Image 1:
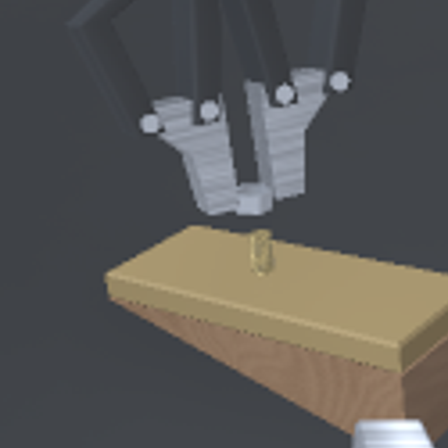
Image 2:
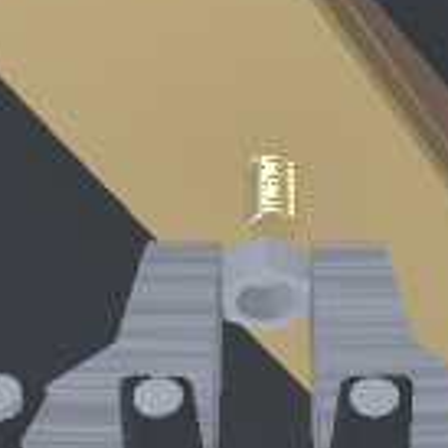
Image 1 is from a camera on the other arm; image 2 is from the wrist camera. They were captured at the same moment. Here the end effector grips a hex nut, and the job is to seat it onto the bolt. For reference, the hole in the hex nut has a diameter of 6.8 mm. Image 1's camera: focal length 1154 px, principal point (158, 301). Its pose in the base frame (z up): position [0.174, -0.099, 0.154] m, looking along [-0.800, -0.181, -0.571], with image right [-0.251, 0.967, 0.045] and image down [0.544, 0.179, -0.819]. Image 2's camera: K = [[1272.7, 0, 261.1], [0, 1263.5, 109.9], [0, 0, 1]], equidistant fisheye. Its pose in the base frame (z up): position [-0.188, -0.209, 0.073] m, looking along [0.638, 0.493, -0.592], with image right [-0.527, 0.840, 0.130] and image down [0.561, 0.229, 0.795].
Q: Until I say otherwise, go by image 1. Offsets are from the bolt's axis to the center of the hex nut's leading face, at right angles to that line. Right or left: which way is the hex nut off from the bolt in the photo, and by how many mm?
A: Left, 1.3 mm
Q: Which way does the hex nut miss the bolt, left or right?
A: left
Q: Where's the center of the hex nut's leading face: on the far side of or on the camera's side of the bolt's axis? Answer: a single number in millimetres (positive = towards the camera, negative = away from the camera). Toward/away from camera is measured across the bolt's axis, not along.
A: -0.7
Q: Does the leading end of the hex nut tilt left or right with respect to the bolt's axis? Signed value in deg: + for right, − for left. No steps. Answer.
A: -4
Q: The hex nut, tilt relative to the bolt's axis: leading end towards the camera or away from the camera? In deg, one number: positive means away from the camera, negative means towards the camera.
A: -2
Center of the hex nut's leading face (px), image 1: (251, 208)
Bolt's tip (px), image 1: (259, 233)
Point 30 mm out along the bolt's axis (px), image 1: (247, 124)
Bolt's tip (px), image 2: (272, 229)
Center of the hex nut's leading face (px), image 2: (263, 267)
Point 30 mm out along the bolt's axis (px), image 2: (273, 439)
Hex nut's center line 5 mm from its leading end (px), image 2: (266, 300)
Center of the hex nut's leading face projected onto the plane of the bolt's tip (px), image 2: (263, 223)
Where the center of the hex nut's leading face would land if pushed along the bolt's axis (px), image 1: (254, 233)
